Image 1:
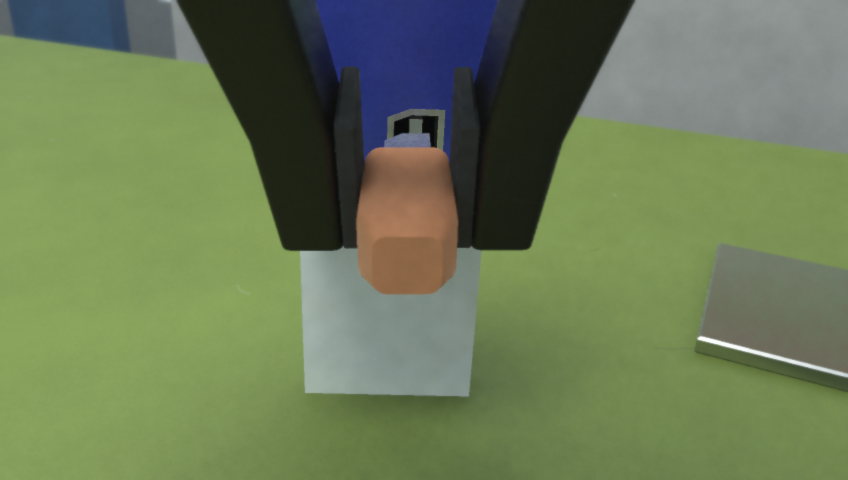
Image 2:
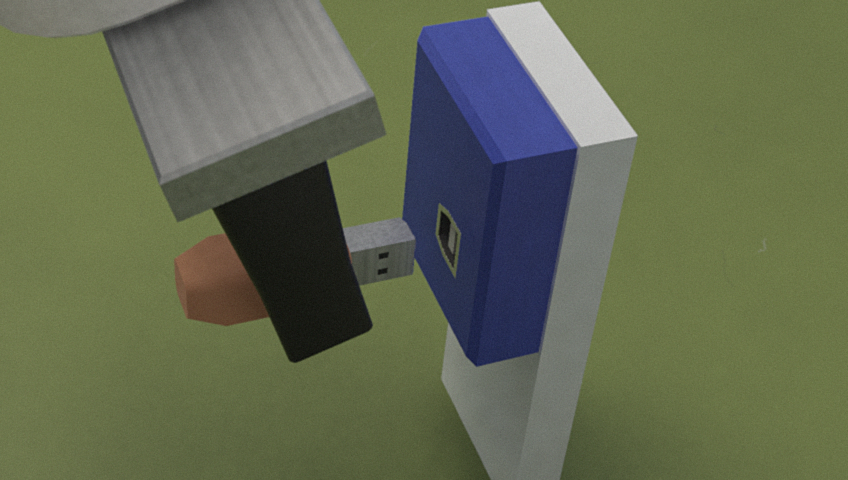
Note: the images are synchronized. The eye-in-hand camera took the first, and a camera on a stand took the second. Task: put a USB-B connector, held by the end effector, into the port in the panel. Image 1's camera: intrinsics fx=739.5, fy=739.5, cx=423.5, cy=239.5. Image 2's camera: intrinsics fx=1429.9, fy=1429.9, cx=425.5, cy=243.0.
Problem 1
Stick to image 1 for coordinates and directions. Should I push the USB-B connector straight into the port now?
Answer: Not yet. Turn the USB-B connector 2° clockwise, as seen from its tail end. Move the USB-B connector 1 mm right and 1 mm toward the camera. Then push it straight in.
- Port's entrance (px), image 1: (415, 138)
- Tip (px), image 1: (407, 156)
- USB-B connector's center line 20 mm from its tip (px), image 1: (407, 203)
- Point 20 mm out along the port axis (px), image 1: (416, 181)
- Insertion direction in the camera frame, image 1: [-0.02, -0.44, 0.90]
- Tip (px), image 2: (407, 243)
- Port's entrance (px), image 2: (447, 237)
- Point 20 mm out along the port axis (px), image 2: (335, 260)
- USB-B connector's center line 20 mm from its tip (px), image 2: (293, 265)
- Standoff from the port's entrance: 7 mm
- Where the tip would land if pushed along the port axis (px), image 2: (444, 235)
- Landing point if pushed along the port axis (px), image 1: (407, 142)

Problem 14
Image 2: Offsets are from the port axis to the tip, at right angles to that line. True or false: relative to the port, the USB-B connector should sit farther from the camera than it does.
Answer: False

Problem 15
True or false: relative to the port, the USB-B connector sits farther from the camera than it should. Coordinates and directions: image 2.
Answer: True
